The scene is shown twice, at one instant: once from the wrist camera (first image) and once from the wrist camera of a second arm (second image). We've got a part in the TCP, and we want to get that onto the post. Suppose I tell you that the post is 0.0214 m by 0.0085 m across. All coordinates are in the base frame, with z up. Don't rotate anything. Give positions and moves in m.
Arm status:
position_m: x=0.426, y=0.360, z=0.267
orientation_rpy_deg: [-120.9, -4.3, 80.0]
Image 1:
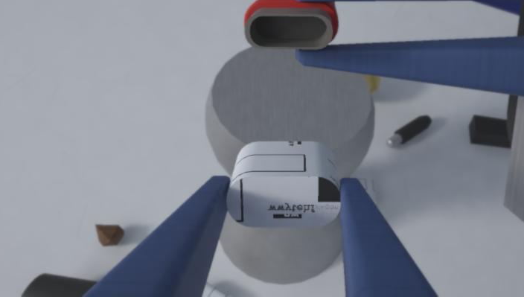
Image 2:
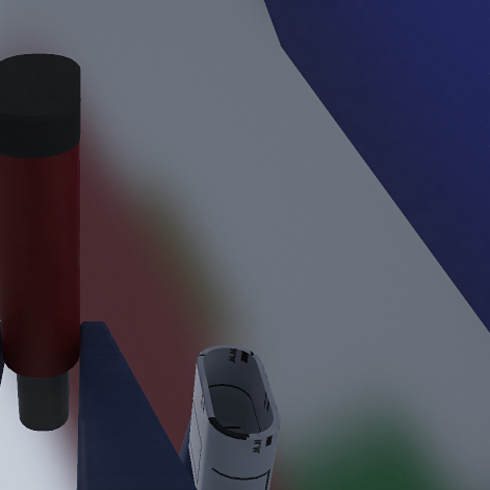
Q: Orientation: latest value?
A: [-120.9, -4.3, 80.0]
